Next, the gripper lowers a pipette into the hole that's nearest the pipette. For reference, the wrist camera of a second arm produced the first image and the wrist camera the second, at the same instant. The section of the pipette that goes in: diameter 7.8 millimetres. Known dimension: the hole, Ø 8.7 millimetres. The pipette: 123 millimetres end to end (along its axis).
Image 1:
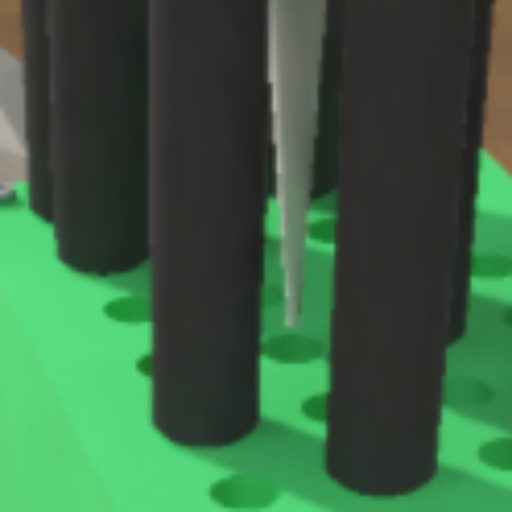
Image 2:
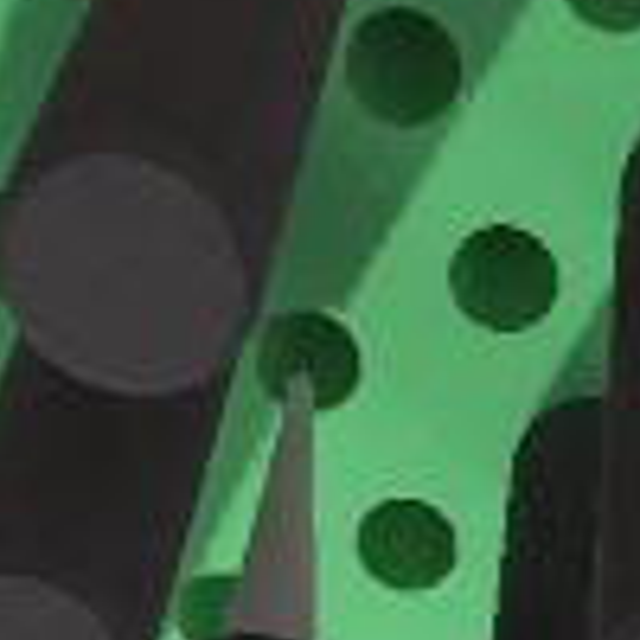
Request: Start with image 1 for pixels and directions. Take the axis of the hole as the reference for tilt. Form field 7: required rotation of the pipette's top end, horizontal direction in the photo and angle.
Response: Right, 2°
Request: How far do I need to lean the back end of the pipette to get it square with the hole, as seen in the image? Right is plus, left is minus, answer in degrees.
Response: 2°
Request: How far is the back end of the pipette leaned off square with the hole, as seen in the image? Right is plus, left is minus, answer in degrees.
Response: -2°
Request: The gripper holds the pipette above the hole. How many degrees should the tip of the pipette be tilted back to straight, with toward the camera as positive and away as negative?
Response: +3°
